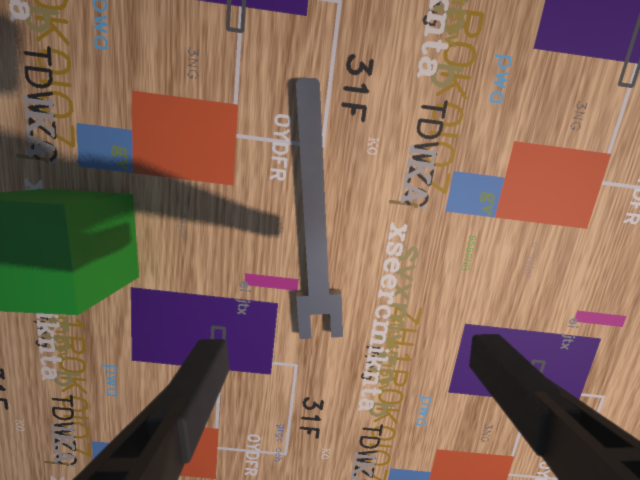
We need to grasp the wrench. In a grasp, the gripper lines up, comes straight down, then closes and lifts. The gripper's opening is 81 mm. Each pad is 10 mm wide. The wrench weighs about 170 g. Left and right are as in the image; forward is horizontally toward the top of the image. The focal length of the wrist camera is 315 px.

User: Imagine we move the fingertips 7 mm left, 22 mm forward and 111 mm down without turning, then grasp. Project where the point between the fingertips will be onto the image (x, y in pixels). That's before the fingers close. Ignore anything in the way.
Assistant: (322, 227)

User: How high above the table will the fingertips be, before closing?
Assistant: 4 mm

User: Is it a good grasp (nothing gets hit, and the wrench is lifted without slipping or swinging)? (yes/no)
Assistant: yes

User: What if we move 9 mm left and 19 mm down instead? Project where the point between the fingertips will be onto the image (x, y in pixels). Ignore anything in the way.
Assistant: (320, 326)

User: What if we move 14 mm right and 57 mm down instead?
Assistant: (366, 288)

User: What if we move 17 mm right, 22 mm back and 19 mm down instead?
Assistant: (384, 373)

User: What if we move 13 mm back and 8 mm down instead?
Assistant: (346, 371)

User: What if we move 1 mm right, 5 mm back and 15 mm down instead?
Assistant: (347, 343)

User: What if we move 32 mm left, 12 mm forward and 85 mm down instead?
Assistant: (281, 252)

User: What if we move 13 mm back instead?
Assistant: (348, 388)

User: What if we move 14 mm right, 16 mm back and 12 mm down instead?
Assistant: (381, 372)
